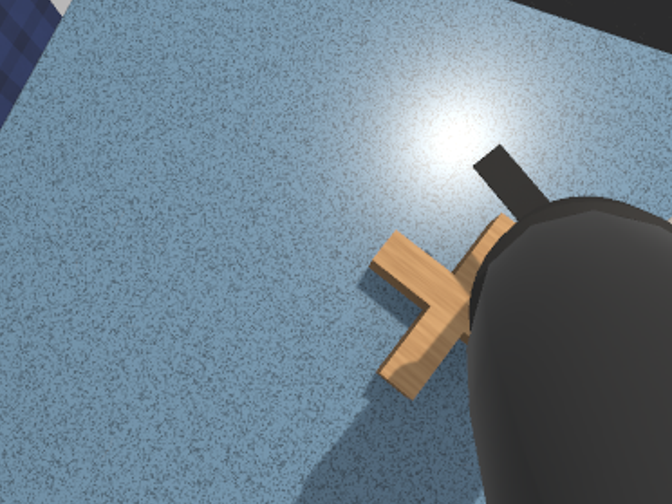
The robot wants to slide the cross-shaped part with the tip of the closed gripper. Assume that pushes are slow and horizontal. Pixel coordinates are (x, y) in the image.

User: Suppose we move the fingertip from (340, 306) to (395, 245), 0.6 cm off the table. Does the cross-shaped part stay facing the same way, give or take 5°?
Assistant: No
